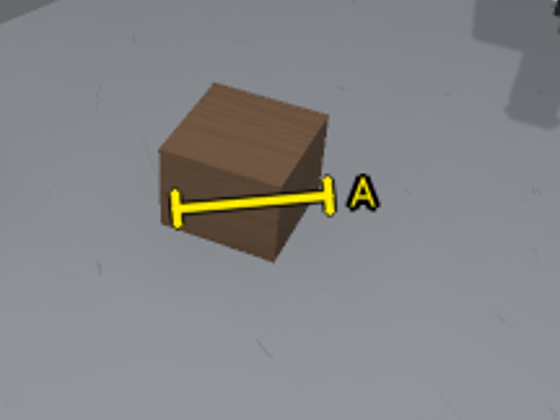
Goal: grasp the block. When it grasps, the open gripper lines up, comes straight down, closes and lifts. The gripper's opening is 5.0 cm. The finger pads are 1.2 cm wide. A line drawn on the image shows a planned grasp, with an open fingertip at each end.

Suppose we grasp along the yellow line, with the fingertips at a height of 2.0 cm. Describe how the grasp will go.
It slips out as the fingers close.
